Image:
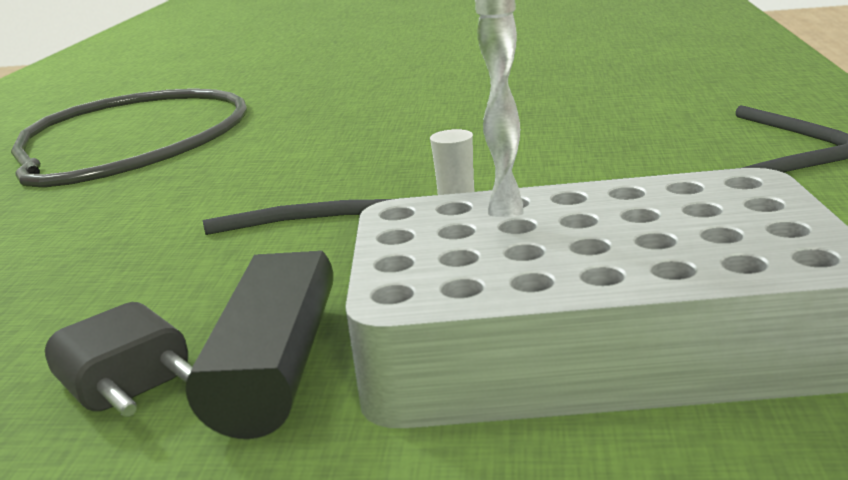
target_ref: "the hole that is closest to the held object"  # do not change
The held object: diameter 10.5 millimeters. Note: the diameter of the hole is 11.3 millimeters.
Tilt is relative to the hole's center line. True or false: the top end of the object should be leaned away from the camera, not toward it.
True
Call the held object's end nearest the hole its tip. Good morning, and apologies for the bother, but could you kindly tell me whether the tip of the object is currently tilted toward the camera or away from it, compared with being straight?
Away
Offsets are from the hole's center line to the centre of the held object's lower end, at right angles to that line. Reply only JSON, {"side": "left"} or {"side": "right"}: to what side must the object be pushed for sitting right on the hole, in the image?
{"side": "right"}
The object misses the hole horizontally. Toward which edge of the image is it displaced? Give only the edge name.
left
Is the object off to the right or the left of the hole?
It's off to the left.
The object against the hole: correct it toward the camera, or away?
away
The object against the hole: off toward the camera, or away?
toward the camera
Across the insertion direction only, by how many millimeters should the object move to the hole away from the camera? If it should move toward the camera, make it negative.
+2 mm
